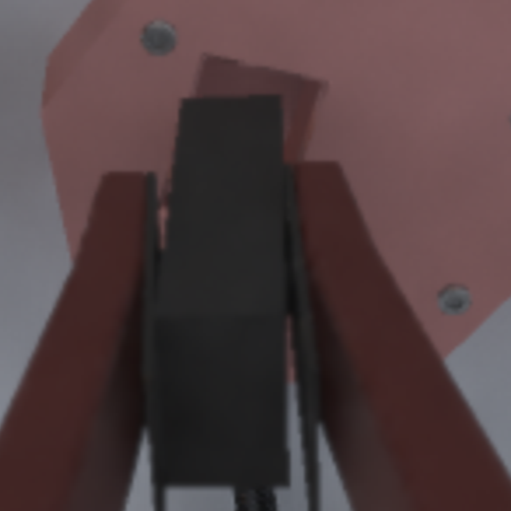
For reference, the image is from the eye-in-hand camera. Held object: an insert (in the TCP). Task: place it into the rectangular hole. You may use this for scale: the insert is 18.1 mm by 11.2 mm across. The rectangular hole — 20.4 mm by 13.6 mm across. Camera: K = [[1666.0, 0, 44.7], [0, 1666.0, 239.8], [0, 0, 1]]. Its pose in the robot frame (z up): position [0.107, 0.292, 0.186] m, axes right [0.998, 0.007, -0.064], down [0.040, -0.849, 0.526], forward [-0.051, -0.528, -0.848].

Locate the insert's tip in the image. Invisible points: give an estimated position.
[234, 169]
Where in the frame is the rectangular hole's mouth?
[240, 149]
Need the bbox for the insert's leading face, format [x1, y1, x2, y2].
[180, 94, 286, 241]
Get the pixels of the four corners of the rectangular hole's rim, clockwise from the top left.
[205, 59], [322, 85], [272, 234], [162, 210]
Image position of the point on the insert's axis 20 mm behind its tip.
[230, 251]
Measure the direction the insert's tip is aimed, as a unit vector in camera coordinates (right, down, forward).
[0.12, -0.46, 0.88]
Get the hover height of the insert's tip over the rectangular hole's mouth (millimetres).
4.6 mm
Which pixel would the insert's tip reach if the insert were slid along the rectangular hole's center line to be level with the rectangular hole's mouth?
[233, 150]
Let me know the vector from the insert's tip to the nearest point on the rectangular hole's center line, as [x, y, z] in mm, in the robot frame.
[0.8, 0.1, 0.0]
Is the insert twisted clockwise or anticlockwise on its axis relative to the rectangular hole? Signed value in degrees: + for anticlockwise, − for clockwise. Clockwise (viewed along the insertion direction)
17
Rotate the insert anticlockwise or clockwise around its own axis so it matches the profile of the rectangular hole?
Clockwise
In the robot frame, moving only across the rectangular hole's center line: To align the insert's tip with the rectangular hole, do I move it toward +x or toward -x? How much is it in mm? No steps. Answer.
+x, 0.8 mm
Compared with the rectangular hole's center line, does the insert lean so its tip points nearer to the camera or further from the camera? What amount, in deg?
Further, 4°
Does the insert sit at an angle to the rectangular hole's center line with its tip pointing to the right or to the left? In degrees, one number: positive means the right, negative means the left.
3
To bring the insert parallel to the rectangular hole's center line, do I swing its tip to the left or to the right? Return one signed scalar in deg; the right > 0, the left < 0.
-3
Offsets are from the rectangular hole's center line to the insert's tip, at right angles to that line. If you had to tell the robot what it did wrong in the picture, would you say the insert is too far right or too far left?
I'd say it's too far left.
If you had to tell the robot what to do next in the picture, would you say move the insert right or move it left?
I'd say move it right.
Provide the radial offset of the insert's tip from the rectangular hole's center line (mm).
0.8 mm
